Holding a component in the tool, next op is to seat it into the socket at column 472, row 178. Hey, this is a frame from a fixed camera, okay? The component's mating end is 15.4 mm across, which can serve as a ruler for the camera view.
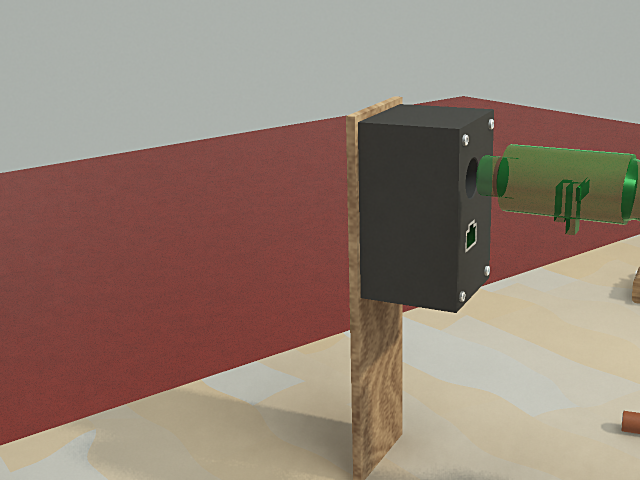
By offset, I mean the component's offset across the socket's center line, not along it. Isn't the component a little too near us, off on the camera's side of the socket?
Yes
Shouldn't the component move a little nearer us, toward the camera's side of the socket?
No
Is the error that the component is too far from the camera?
No
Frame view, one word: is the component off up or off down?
up
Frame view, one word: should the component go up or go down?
down
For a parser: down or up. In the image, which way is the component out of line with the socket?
up
